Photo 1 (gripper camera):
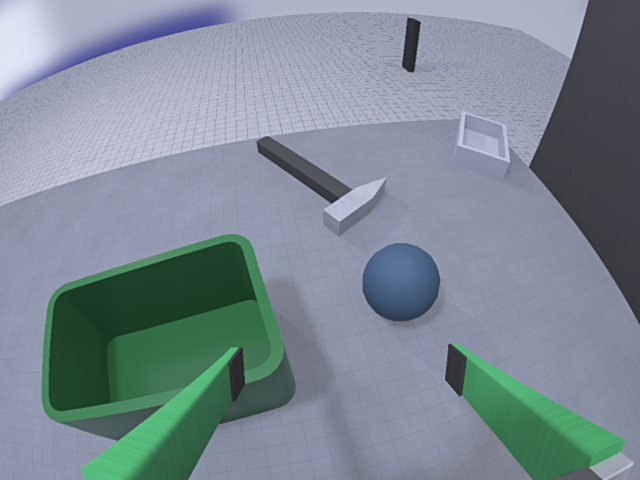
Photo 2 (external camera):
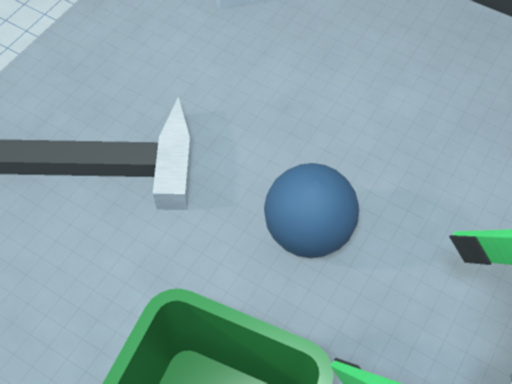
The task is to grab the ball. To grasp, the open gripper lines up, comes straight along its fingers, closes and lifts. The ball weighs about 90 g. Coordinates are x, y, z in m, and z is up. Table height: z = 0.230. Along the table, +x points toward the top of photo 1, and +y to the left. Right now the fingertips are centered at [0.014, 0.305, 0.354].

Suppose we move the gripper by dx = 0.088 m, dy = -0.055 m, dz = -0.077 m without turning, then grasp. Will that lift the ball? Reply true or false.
false

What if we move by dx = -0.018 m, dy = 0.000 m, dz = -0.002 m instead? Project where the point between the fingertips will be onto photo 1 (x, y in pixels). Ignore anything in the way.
[348, 408]

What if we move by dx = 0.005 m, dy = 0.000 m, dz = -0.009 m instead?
[345, 362]
